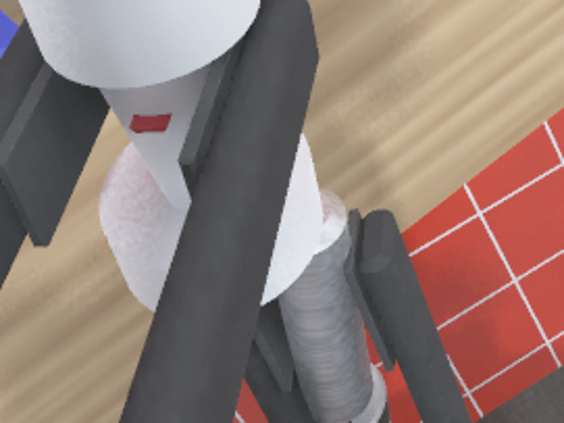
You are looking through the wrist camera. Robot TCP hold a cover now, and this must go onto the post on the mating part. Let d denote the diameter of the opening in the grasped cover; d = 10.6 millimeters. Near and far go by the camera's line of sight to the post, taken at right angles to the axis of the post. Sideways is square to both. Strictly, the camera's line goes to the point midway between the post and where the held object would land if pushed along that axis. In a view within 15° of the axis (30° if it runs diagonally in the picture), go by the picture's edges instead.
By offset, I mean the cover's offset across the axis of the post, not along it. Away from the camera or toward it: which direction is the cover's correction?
Away from the camera.
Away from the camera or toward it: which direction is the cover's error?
Toward the camera.
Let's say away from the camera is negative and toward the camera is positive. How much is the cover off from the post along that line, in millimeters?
+10.4 mm
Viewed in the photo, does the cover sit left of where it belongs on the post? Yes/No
Yes
